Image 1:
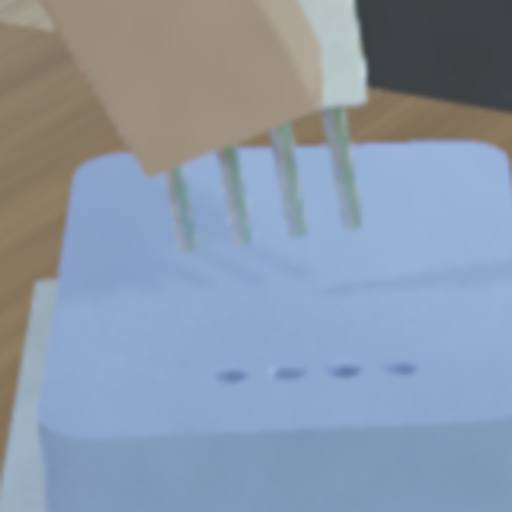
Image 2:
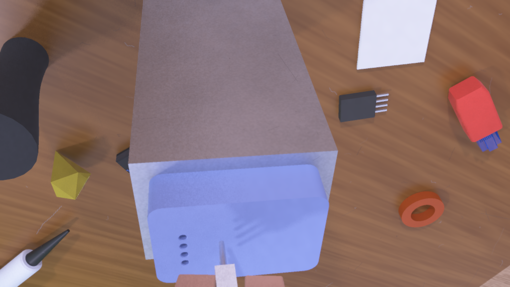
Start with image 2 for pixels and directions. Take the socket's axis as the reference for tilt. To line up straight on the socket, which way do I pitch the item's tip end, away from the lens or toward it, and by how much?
Toward the lens, 6°

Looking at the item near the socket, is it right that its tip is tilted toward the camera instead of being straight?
No

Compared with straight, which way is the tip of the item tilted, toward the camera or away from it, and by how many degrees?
Away from the camera, 6°

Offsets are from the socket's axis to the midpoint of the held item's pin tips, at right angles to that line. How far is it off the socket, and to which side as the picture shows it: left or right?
9.4 mm to the right

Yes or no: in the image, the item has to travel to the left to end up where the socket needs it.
Yes

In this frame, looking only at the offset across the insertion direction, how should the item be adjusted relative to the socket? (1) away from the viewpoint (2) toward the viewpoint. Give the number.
1

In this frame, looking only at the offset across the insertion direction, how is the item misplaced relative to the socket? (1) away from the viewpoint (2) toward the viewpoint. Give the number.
2

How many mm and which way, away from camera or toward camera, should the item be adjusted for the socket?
2.6 mm away from the camera.
